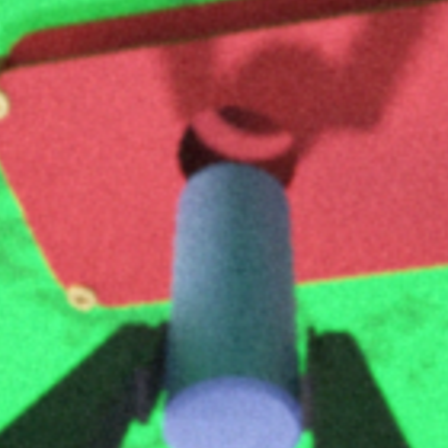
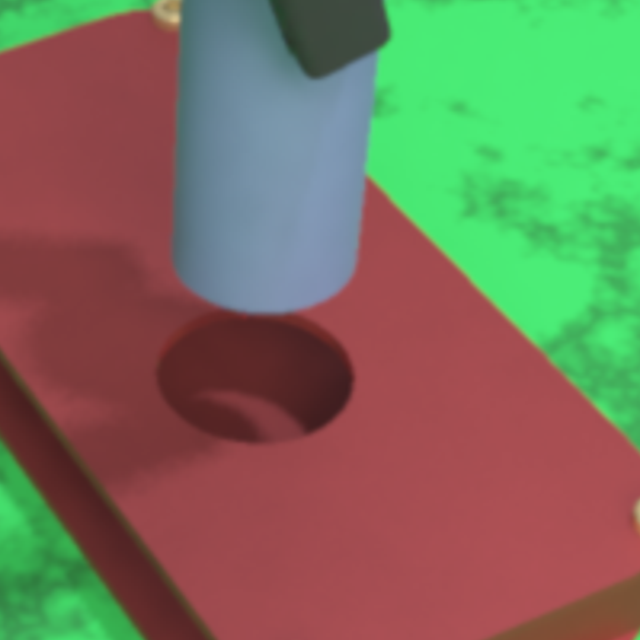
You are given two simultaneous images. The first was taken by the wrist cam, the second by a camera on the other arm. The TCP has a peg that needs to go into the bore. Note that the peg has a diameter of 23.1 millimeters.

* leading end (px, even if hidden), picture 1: [234, 209]
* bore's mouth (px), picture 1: [237, 161]
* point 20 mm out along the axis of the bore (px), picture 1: [228, 214]
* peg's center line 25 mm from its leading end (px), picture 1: [234, 287]
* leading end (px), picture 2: [262, 264]
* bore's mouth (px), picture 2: [254, 373]
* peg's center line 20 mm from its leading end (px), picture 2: [272, 129]
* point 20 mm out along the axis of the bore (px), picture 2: [267, 259]
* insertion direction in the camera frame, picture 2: [0.04, 0.63, 0.77]
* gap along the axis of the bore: 18.3 mm
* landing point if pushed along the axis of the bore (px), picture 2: [251, 368]
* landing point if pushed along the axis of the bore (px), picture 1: [242, 160]
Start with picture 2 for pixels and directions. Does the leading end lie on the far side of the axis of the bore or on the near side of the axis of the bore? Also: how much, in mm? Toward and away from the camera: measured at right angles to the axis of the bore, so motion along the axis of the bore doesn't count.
far side, 0.9 mm
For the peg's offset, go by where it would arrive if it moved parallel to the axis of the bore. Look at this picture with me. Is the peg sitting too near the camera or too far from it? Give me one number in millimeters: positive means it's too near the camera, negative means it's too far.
-0.9 mm
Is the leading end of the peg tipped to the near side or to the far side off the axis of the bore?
near side
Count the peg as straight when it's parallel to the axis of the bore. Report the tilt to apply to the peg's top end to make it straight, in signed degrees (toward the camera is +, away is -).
+5°
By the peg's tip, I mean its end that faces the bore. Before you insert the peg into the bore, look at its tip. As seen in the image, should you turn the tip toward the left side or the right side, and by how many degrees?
The left side, 2 degrees
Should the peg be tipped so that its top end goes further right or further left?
right
